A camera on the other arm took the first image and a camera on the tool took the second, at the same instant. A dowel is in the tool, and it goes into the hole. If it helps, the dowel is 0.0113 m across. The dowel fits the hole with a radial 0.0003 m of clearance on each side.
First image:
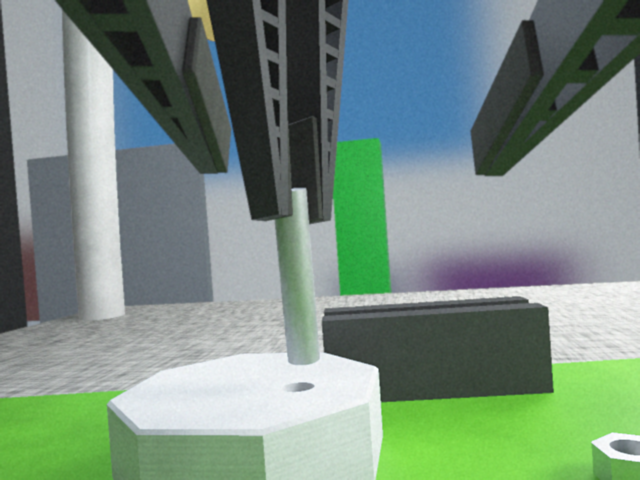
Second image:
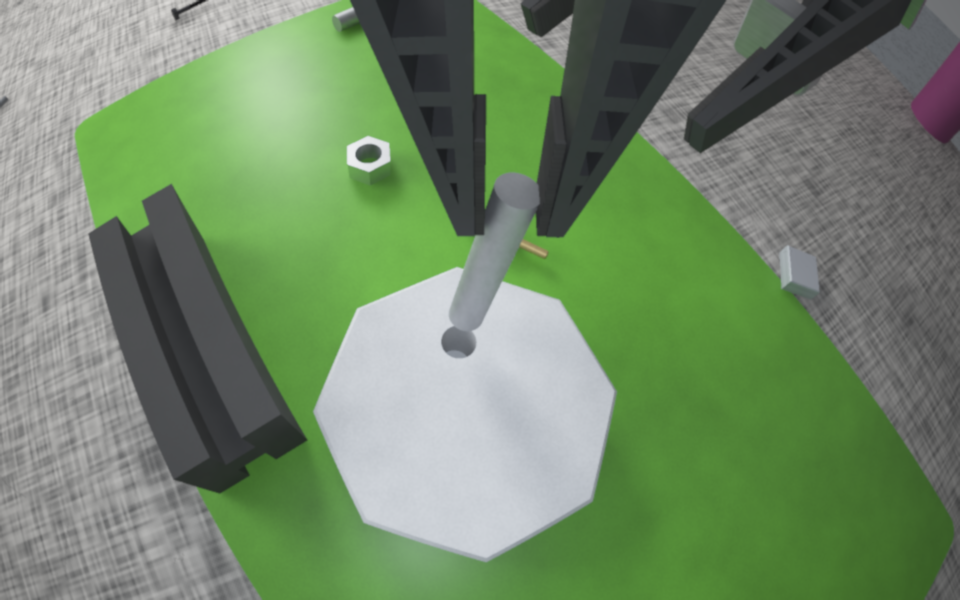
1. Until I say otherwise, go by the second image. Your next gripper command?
Swing the dowel's top 5.9° left and 5.9° towards the camera, pivoting on its tip. Shift the dowel 1 mm left and 5 mm towards the camera. Then guide it straight in.
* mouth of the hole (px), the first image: (298, 387)
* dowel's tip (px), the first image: (303, 359)
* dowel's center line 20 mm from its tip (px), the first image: (298, 303)
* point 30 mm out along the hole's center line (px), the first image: (292, 302)
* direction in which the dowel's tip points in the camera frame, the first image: [0.08, 0.98, 0.16]
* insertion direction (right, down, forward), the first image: [0.07, 1.00, 0.02]
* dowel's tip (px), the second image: (466, 315)
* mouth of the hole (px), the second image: (458, 341)
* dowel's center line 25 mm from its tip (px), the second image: (484, 271)
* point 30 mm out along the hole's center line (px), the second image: (466, 302)
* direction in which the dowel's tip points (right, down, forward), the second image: [-0.22, 0.51, 0.83]
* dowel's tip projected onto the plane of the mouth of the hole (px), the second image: (463, 328)
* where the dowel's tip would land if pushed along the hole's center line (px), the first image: (306, 389)
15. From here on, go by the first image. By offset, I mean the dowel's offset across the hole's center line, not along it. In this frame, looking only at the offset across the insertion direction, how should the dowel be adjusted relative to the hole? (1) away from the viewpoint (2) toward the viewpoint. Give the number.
1
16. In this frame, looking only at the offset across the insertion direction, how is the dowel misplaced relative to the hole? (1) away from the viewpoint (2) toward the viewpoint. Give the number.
2
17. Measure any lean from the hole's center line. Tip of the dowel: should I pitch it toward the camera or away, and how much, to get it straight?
Toward, 8.3°
